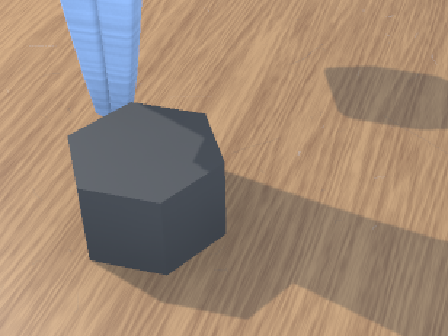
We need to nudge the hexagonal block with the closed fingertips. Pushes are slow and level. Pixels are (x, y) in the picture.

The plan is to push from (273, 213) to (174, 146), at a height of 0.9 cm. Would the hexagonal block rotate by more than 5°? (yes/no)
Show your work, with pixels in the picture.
In the picture, it goes mostly left.
The center of mass is at (148, 185). Projected to the push's height, it's at (150, 202).
The push's line passes above the center of mass.
Pushing left, above the center of mass, turns it counterclockwise.
Answer: yes
